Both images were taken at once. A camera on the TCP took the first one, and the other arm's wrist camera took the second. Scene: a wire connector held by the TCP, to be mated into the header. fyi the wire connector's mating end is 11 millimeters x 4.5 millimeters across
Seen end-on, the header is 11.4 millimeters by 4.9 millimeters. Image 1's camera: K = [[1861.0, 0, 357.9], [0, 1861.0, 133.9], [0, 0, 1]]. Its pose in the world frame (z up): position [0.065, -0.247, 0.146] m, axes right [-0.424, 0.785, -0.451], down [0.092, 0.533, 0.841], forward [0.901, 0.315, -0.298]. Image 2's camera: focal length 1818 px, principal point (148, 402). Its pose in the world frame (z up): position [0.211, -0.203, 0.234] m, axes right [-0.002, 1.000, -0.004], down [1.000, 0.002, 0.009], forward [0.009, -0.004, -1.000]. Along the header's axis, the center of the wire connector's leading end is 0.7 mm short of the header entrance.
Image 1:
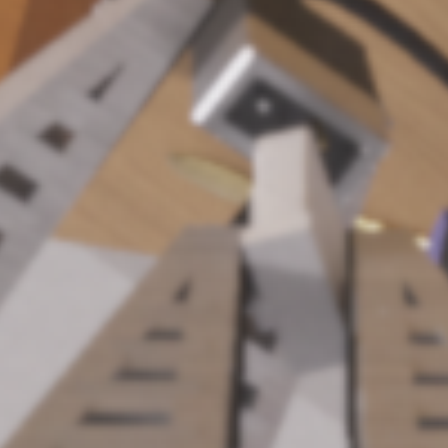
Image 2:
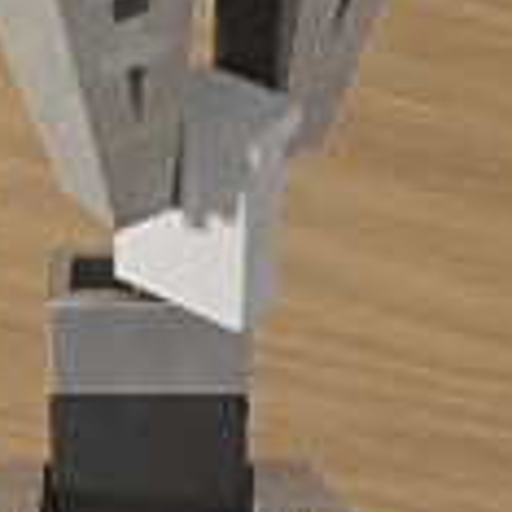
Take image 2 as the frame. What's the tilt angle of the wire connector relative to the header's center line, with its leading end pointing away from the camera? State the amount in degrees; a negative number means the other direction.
7

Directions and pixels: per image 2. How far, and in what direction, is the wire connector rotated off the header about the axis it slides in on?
36 degrees clockwise

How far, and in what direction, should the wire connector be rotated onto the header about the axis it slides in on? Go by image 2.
36 degrees counterclockwise

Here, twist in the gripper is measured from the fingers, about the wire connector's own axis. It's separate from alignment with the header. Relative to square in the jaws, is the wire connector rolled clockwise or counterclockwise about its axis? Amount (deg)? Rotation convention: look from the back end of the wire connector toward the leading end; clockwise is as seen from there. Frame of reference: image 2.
18° counterclockwise

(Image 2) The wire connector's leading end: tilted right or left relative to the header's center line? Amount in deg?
0°

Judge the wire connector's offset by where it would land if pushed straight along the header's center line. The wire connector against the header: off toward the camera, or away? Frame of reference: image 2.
toward the camera
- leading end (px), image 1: (302, 188)
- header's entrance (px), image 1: (294, 134)
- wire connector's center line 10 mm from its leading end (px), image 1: (300, 255)
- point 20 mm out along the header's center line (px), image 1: (311, 246)
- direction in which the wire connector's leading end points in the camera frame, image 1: [-0.02, -0.49, 0.87]
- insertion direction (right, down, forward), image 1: [-0.09, -0.40, 0.91]
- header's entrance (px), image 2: (148, 273)
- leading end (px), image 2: (194, 289)
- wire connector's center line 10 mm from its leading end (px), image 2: (197, 172)
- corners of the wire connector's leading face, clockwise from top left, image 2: (113, 277), (150, 246), (277, 302), (241, 336)
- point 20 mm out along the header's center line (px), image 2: (148, 12)
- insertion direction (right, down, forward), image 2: [0.00, 0.82, 0.57]
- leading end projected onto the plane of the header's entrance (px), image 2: (194, 298)
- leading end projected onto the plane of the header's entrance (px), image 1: (301, 185)

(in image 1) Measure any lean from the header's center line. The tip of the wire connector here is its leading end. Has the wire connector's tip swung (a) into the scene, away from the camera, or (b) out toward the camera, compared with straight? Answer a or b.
b

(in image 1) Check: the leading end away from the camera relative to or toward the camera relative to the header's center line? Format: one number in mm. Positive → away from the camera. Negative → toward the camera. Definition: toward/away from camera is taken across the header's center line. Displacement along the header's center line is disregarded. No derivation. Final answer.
5

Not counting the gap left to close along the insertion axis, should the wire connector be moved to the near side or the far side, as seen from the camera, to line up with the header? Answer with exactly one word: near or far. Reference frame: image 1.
near

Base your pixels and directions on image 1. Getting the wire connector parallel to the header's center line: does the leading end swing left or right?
left

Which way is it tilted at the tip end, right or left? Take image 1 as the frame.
right
